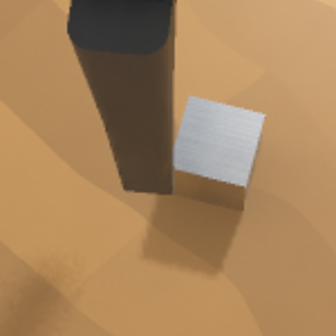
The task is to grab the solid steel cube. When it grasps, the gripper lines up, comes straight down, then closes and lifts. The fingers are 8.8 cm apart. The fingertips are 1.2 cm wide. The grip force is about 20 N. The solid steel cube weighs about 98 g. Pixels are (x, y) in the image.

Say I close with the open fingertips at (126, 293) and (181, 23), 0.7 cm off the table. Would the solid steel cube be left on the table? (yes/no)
yes
